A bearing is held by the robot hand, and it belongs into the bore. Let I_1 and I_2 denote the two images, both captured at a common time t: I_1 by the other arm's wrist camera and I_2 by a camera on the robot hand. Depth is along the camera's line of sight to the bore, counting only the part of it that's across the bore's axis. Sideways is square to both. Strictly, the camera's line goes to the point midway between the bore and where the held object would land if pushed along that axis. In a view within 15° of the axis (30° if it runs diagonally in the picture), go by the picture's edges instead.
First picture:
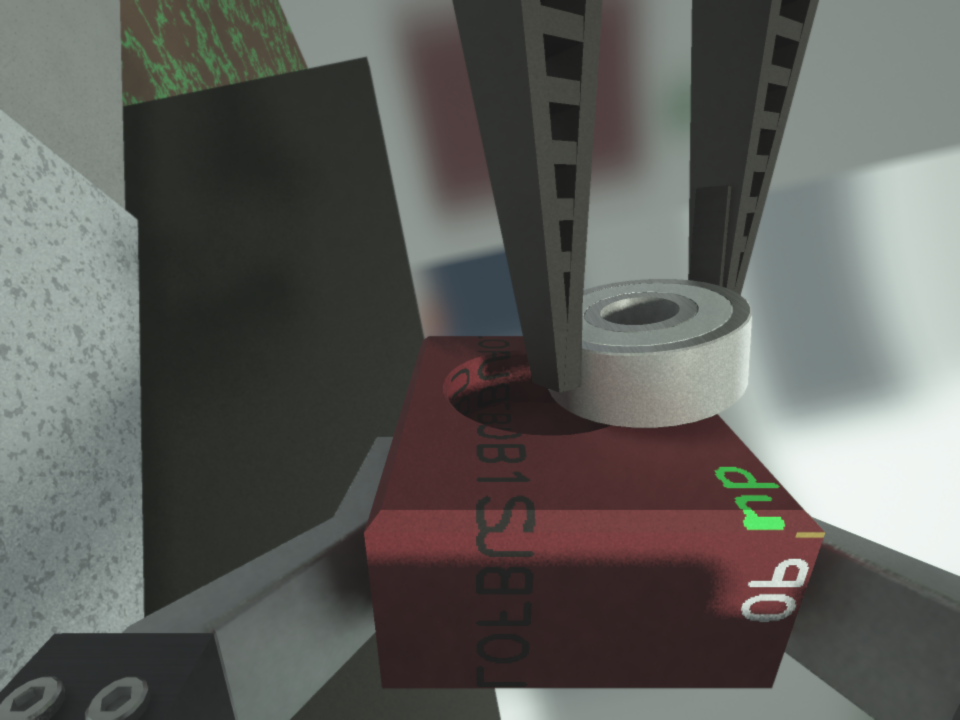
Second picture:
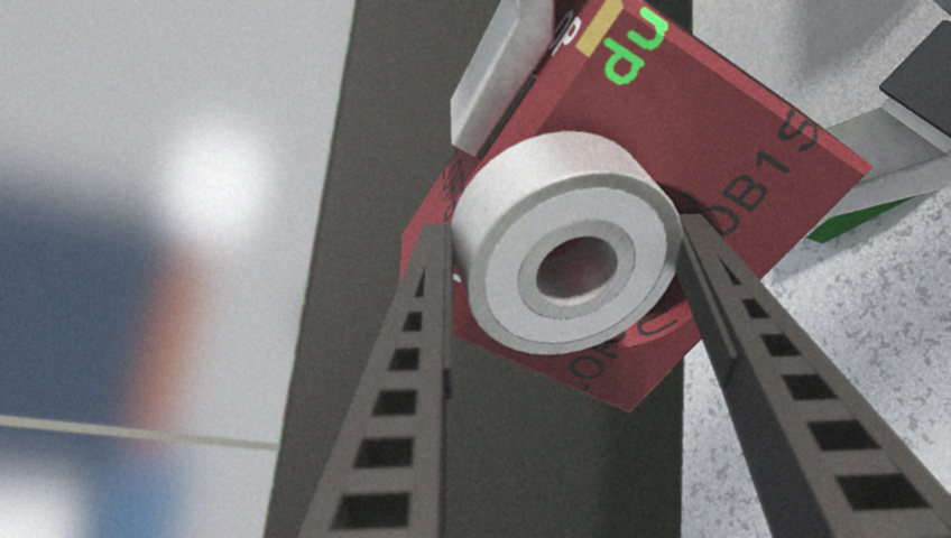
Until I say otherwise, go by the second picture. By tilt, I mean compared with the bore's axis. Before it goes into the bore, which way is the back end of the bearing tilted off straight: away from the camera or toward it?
The back end is tilted 7° away from the camera.
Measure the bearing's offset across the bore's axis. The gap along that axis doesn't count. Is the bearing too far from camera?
No
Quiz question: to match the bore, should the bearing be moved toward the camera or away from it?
Away from it
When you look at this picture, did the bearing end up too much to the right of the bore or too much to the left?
left
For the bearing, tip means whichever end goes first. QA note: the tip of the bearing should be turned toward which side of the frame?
Right
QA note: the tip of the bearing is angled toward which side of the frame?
Left
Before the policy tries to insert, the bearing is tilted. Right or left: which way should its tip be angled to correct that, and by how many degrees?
Right, 8 degrees
